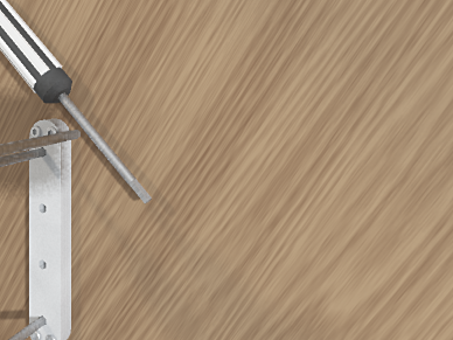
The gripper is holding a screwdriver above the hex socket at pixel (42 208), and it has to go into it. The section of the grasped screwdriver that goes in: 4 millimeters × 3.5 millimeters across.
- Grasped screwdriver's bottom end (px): (77, 133)
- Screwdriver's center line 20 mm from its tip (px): (48, 140)
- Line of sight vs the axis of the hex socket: 41°
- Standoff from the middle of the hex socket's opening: 0 mm
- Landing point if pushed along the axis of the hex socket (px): (77, 133)
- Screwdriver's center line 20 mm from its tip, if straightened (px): (48, 139)
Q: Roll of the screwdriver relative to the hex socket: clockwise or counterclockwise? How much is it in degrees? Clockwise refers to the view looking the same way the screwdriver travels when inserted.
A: Unclear from this view: somewhere between 17° clockwise and 22° counterclockwise. A closer look or another angle would help.
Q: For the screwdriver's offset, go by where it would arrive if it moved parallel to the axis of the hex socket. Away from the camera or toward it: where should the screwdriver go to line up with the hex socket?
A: Away from it
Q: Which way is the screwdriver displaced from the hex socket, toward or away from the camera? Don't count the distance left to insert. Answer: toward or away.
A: toward
